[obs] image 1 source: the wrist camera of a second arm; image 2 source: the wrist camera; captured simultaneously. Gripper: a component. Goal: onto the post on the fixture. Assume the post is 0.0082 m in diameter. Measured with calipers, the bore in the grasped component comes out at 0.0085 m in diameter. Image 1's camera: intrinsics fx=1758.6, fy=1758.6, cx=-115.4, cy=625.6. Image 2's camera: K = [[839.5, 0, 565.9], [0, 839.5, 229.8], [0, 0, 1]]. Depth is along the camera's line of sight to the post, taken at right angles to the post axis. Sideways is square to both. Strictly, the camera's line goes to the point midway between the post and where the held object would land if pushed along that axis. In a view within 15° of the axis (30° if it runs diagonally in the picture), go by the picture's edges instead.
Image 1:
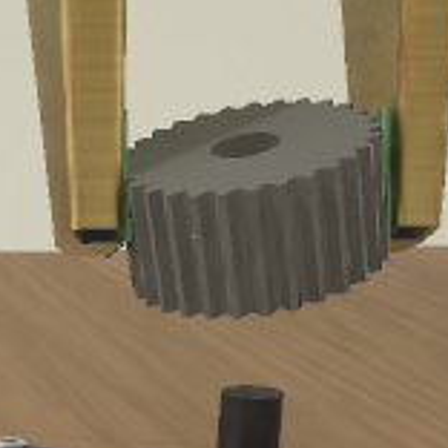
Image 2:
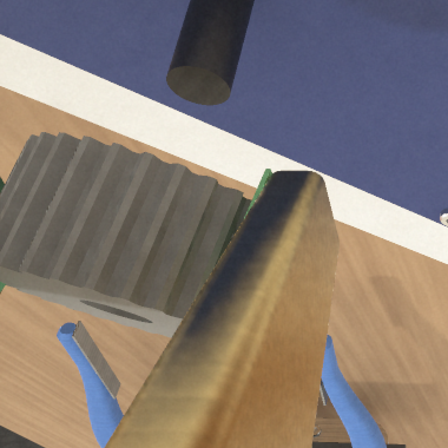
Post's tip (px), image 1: (252, 391)
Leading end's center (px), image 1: (259, 264)
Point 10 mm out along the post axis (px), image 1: (257, 316)
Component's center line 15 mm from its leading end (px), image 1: (246, 151)
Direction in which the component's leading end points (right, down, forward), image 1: [0.22, 0.83, 0.52]
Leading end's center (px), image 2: (167, 194)
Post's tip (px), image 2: (198, 86)
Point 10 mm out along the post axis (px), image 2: (181, 145)
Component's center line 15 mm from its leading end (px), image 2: (119, 305)
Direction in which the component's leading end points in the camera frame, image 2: [0.24, -0.92, 0.32]
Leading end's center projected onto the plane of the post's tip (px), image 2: (196, 91)
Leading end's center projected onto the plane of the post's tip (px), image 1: (249, 393)
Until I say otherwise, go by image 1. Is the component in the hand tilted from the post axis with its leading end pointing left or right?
Right
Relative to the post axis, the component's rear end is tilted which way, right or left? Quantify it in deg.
Left, 9.9°
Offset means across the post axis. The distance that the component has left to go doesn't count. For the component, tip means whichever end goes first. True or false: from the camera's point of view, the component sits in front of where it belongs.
True
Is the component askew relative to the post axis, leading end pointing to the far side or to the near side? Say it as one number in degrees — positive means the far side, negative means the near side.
+14.7
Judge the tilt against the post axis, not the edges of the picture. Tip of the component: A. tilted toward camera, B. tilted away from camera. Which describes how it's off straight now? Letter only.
B
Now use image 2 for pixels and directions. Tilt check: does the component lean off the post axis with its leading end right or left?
Right
